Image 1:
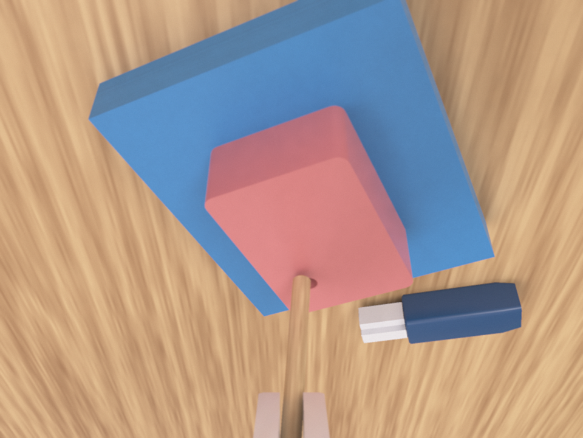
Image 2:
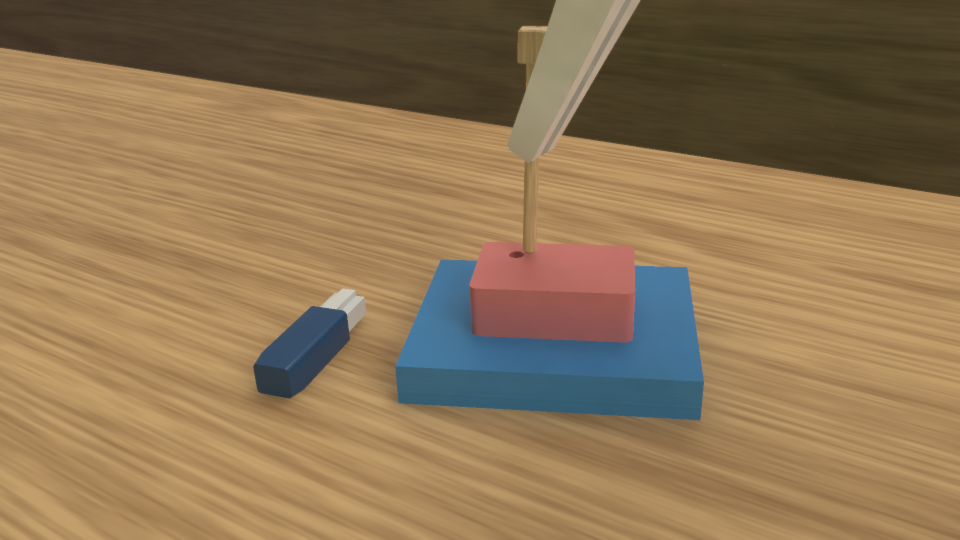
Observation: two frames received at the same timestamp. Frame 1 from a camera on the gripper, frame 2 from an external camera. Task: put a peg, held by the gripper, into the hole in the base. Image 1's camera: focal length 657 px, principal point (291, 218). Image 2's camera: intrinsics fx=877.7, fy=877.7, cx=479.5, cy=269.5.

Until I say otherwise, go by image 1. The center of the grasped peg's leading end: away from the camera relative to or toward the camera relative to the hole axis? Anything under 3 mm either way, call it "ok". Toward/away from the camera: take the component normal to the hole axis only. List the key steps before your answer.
Image 1: leading end at (301, 278), hole at (307, 284)
Image 2: leading end at (529, 251), hole at (516, 254)
Let g be the gap along the axis, d the offset away from image 1's camera, and s the offset to the right in image 1
s ≈ -1.4 mm
In image 1 it looks -1.4 mm out along the axis: 0.81 g + 0.58 d = -1.4
In image 2 it looks 4.3 mm across the axis (right is positive): -0.87 d - 0.5 s = 4.3
Solving: g = 1.2 mm, d = -4.1 mm
Answer: Toward
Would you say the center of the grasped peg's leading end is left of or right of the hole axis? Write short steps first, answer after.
Leading end at (301, 278), hole at (307, 284)
Gap along the axis ≈ 1.3 mm
Pushed straight in, it lands at (301, 274)
Its miss has a component of 5.7 px left
Scale that way ≈ 3.98 px/mm
Offset = 5.7 / 3.98 = 1.4 mm
Answer: Left
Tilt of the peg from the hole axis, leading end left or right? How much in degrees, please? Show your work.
Leading end at (301, 278)
30 mm back along its center line: (294, 390)
If it were straight, that would be at (303, 390)
The difference has a component of 9.0 px left
At about 4.59 px/mm, that's 9.0 / 4.59 = 2.0 mm
Its back end leans asin(2.0 / 30) = 4° that way, so its leading end points right
Answer: Right, 4°
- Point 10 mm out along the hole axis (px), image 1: (308, 317)
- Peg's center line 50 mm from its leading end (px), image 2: (533, 97)
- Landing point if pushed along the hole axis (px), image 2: (529, 255)
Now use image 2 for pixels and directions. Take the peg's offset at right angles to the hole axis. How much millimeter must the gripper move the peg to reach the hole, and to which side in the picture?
4.3 mm to the left
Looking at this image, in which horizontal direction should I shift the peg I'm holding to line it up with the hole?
To the left.
